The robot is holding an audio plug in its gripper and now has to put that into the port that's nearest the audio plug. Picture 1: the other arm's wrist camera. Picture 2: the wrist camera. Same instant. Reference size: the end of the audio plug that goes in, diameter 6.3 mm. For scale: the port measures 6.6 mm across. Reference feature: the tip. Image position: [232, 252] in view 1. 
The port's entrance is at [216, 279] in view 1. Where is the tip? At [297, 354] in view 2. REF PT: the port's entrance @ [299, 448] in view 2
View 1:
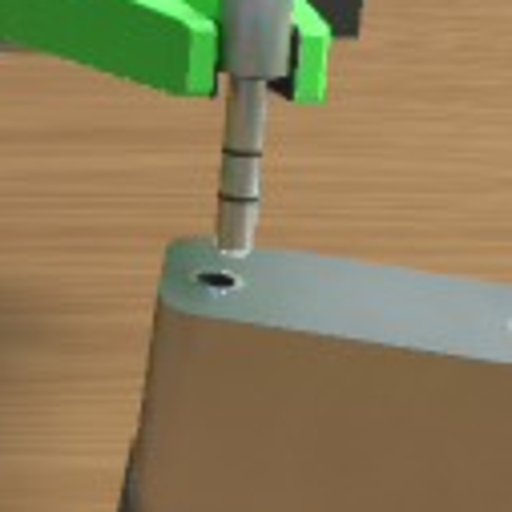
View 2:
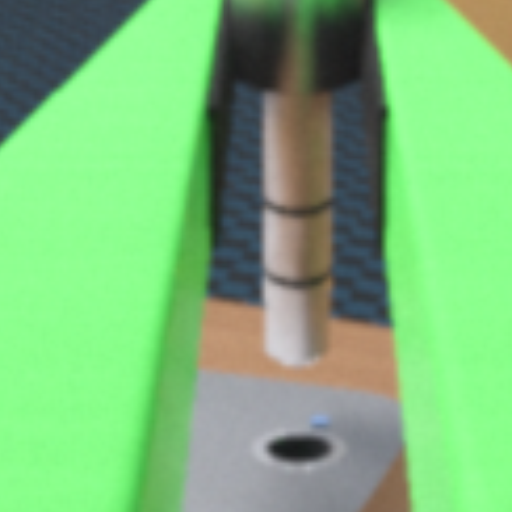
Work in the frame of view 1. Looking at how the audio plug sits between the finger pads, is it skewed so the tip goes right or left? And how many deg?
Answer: 0°
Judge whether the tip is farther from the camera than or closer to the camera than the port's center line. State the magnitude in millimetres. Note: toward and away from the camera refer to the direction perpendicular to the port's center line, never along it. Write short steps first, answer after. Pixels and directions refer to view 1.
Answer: View 1: tip at [232, 252], port at [216, 279]
View 2: tip at [297, 354], port at [299, 448]
Let g be the gap along the axis, d the offset away from view 1's camera, and s the offset to the right in view 1
s ≈ 2.0 mm
In view 1 it looks 4.8 mm out along the axis: 0.92 g + 0.39 d = 4.8
In view 2 it looks 9.0 mm out along the axis: 0.91 g - 0.39 d + 0.14 s = 9.0
Solving: g = 7.4 mm, d = -5.1 mm
Answer: 5.1 mm closer
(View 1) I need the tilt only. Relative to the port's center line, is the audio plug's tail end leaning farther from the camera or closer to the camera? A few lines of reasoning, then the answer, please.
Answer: If it were straight, the audio plug would be seen about 68° from end-on
It's seen about 76° from end-on
Its tail end leans 76 - 68 = 8° farther from the camera, so its tip points closer to the camera
Answer: farther
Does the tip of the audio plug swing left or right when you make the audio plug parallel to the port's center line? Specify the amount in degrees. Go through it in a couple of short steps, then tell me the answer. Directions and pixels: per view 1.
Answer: Tip at [232, 252]
30 mm back along its center line: [249, 70]
If it were straight, that would be at [259, 77]
The difference has a component of 10.9 px left
At about 6.36 px/mm, that's 10.9 / 6.36 = 1.7 mm
Its tail end leans asin(1.7 / 30) = 3° that way, so its tip points right
Answer: 3° left
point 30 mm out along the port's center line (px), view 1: [241, 109]
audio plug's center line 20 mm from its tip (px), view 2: [297, 169]
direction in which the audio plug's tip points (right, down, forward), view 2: [0.00, 0.94, 0.33]
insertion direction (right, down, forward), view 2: [0.01, 0.98, 0.18]
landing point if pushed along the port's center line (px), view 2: [298, 424]
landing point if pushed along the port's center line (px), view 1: [226, 293]
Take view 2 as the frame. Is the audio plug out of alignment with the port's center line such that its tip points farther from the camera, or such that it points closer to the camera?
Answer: farther
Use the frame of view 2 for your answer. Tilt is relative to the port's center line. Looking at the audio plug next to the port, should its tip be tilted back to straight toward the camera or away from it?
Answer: Its tip should be tilted back toward the camera.
